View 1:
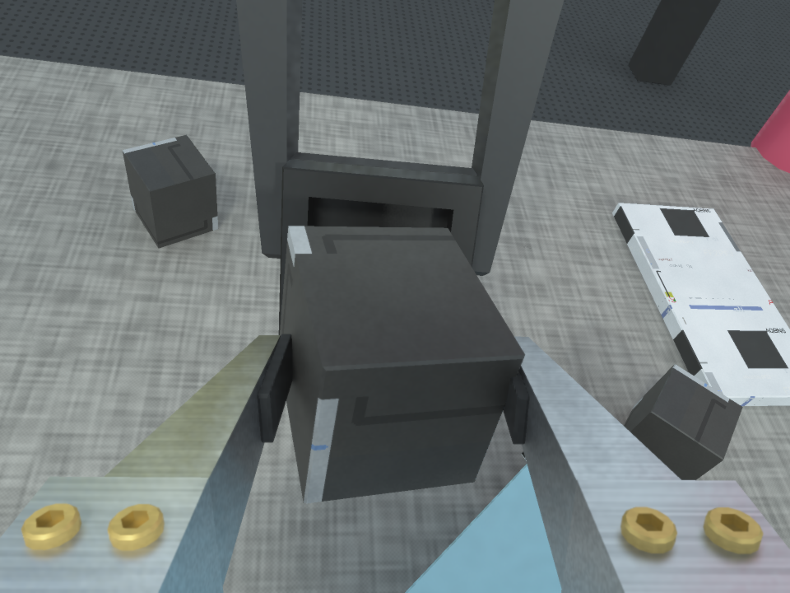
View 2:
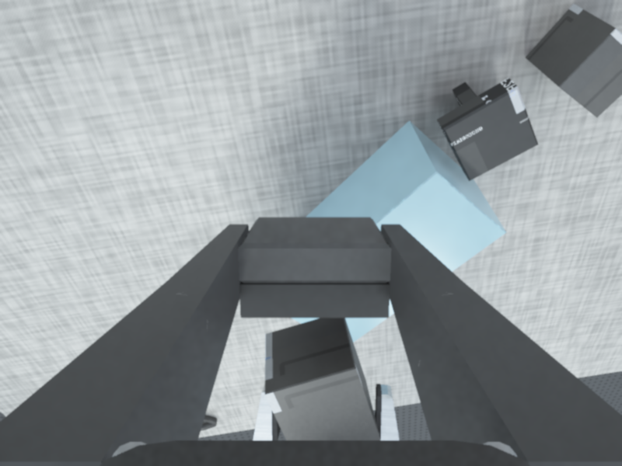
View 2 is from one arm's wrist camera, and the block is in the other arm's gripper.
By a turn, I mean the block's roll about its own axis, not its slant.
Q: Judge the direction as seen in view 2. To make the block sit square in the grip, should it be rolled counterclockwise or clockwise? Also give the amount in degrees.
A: Clockwise, 10°
